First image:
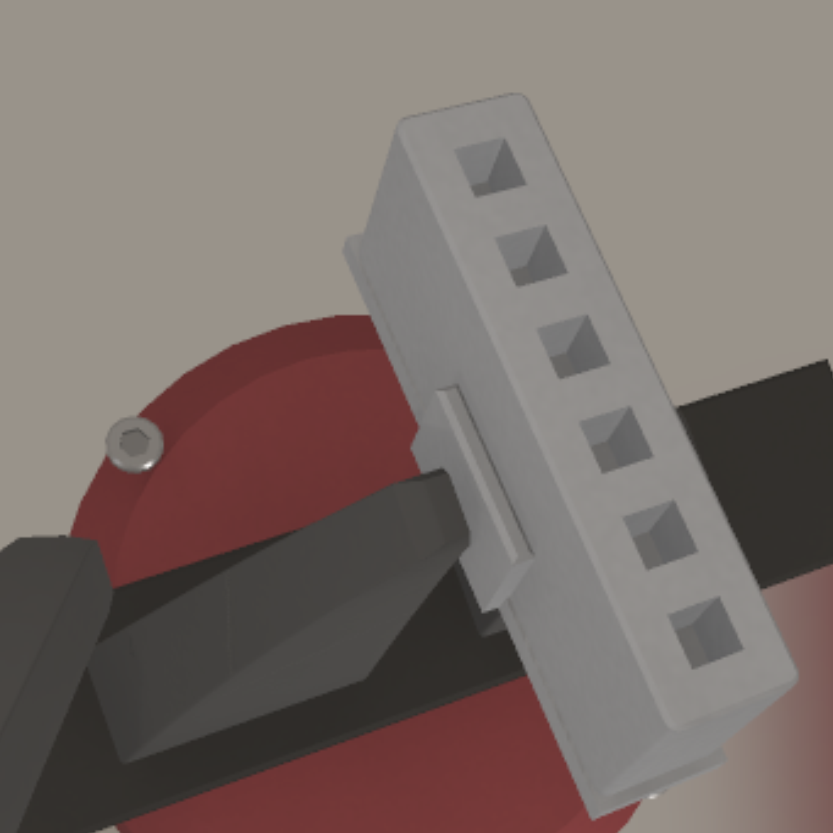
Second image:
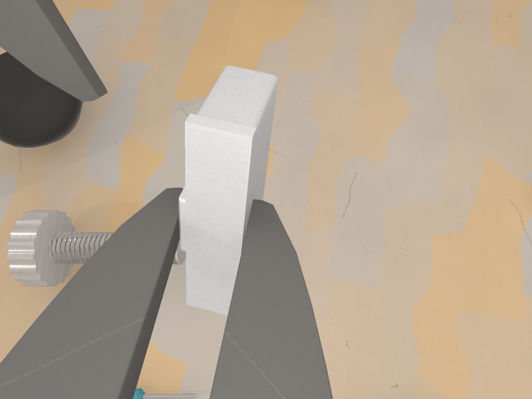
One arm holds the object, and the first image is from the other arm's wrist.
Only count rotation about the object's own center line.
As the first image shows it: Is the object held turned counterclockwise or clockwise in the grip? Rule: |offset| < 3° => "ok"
ok
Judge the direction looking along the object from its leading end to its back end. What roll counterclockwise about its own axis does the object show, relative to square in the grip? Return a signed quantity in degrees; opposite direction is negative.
1
